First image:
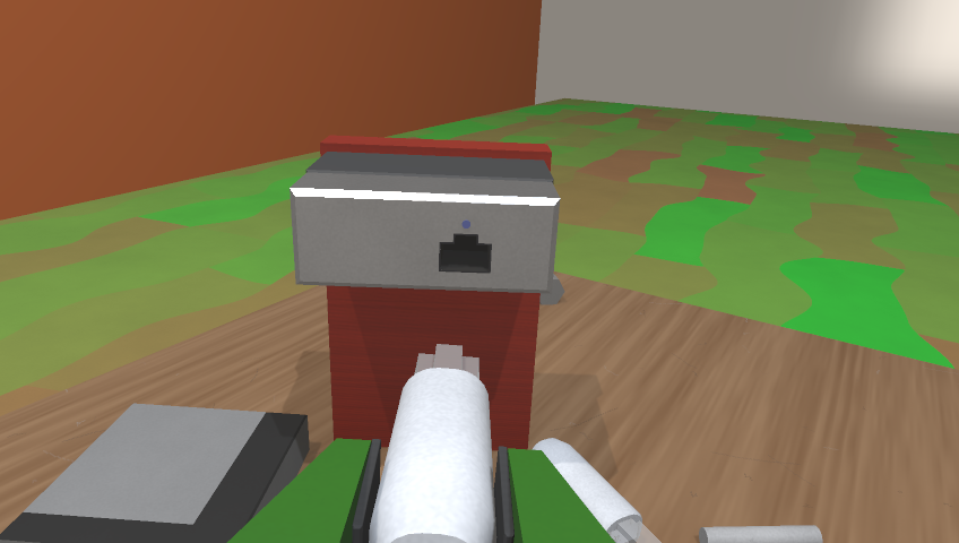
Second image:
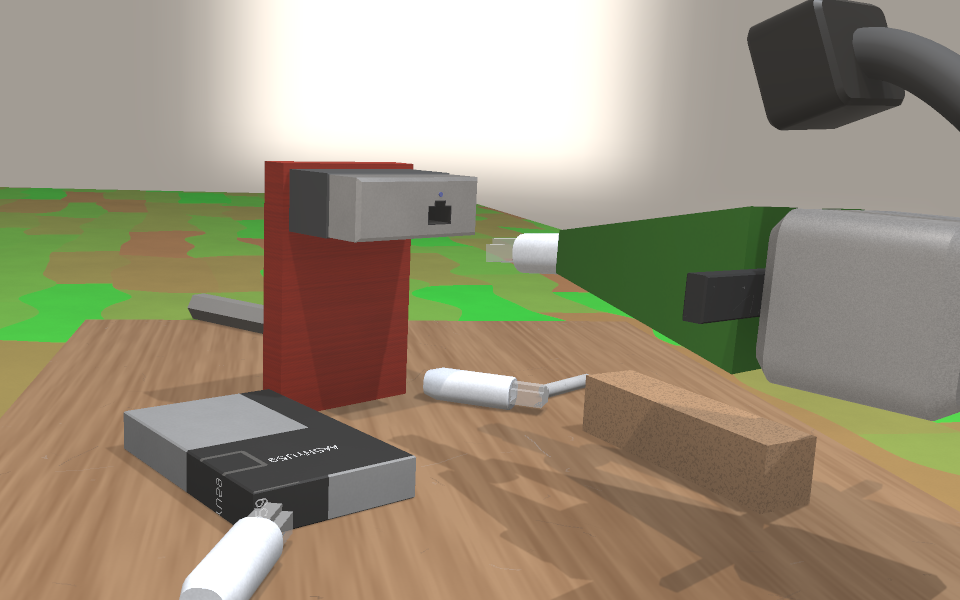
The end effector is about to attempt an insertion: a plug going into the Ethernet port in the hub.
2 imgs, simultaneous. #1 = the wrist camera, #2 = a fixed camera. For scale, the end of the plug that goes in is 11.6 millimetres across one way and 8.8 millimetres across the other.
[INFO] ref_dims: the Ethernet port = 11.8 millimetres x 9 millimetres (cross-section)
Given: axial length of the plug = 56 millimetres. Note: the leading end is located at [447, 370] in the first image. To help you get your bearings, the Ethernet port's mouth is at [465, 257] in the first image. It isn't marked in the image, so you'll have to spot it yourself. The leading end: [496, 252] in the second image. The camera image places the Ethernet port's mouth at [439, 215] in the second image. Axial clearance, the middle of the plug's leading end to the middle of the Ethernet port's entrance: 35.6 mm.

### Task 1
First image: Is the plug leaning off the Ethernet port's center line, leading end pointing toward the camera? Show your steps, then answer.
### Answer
If it were straight, the plug would be seen about 30° from end-on
It's seen about 24° from end-on
Its back end leans 30 - 24 = 6° toward the camera, so its leading end points away from the camera
So: No
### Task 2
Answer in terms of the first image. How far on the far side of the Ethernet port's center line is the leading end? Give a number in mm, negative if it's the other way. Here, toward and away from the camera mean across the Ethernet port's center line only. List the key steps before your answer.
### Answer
The first image: leading end at [447, 370], Ethernet port at [465, 257]
The second image: leading end at [496, 252], Ethernet port at [439, 215]
Let g be the gap along the axis, d the offset away from the first image's camera, and s the offset to the right in the first image
s ≈ -2.2 mm
In the first image it looks 22.1 mm out along the axis: 0.34 g + 0.94 d + 0.02 s = 22.1
In the second image it looks 23.3 mm out along the axis: 0.68 g + 0.08 d + 0.73 s = 23.3
Solving: g = 35.4 mm, d = 10.8 mm
So: 10.8
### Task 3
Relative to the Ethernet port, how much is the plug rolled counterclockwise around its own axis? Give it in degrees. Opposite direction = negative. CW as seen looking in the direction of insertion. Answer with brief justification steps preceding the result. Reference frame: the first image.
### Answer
Across its leading end, its midline runs from [417, 368] to [477, 372]
Matched to the Ethernet port, that would run from [417, 369] to [477, 371]
So it's rolled about 2° clockwise
So: -2
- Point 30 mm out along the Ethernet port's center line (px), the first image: [462, 308]
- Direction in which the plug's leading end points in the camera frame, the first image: [-0.01, -0.25, 0.97]
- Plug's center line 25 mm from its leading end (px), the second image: [545, 253]
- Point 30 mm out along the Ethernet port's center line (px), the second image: [492, 222]
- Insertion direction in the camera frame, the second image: [-0.69, -0.16, 0.70]
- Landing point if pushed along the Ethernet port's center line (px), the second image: [434, 241]
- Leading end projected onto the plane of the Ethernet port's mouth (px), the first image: [453, 298]
